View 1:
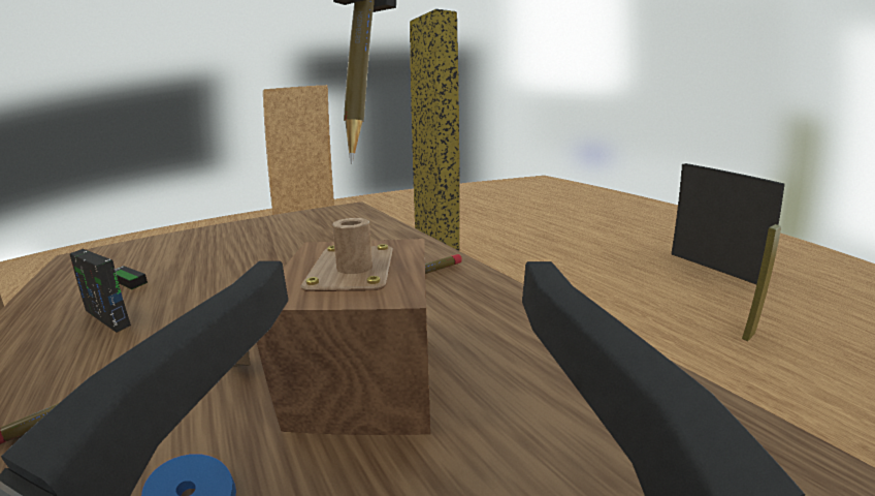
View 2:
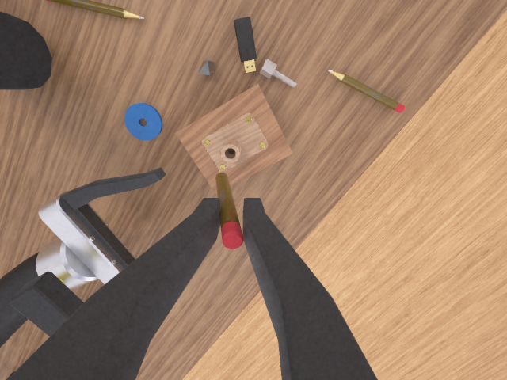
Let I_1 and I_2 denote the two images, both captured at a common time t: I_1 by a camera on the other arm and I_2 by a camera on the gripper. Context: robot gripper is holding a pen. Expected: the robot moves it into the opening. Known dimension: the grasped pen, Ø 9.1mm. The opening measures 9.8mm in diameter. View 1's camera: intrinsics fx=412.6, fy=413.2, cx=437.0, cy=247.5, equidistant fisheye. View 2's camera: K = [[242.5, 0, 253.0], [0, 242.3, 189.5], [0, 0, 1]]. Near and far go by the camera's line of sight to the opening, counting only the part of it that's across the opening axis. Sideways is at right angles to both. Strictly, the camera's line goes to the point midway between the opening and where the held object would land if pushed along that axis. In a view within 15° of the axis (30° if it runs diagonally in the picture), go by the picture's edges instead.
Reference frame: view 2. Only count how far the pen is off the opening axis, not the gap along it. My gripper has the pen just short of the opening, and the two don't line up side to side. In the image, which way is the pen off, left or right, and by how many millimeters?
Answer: Left, 2.4 mm

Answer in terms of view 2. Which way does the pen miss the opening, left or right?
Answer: left

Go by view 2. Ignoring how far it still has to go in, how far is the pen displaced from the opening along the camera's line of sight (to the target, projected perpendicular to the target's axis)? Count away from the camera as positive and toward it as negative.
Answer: +9.0 mm

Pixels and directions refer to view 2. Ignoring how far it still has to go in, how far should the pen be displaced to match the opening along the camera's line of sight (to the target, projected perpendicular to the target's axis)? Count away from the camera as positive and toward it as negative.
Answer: -9.0 mm

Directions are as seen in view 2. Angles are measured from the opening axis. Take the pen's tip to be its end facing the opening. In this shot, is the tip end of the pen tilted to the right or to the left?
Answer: It's tilted to the left.

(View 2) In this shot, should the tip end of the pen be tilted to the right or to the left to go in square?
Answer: It should be tilted to the right.

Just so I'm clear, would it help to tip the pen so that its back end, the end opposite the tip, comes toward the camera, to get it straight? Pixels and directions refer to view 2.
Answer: No
